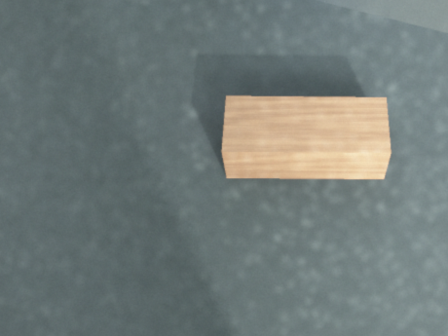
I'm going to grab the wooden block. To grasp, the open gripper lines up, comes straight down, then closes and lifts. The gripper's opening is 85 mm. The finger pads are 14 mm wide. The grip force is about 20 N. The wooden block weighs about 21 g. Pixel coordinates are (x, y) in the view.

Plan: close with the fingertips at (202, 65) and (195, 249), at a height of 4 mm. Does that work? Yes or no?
No
